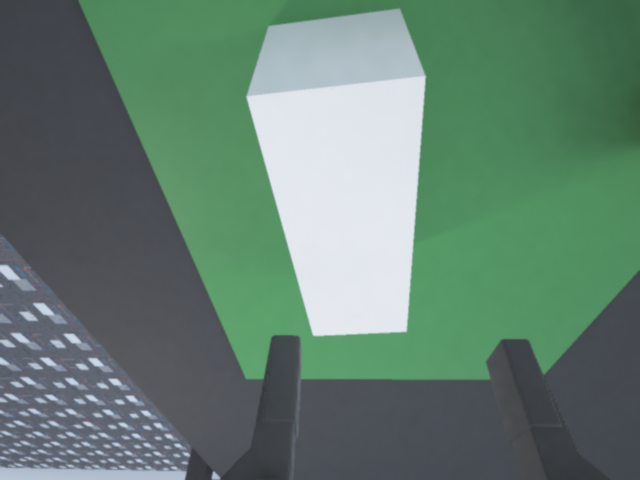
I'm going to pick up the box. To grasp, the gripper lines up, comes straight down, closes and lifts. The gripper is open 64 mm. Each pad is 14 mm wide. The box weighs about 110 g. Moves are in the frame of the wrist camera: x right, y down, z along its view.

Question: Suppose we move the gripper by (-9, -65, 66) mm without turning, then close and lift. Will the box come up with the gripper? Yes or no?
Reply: Yes

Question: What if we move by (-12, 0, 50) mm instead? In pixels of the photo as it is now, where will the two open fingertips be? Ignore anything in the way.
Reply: (280, 317) and (417, 319)

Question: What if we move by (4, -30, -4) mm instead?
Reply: (313, 258) and (510, 260)

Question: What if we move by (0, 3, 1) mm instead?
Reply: (302, 355) and (491, 358)

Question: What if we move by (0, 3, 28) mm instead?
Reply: (304, 336) and (461, 339)
